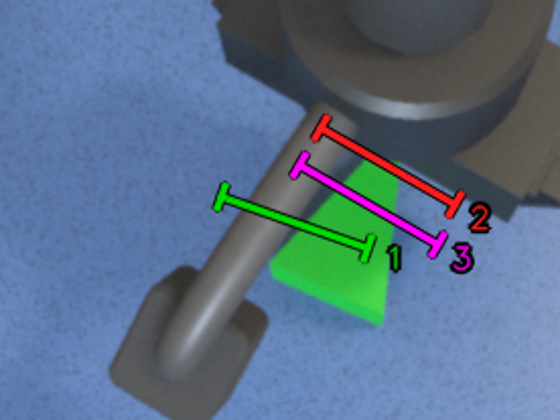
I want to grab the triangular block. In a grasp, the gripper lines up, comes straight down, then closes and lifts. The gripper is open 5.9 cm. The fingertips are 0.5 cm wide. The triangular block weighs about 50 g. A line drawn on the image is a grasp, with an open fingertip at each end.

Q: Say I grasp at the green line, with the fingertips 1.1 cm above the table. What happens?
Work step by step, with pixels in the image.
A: Open fingertips: (221, 196) and (367, 248)
Way in: a finger hits the triangular block at (372, 243).
Answer: A finger hits the triangular block on the way in.
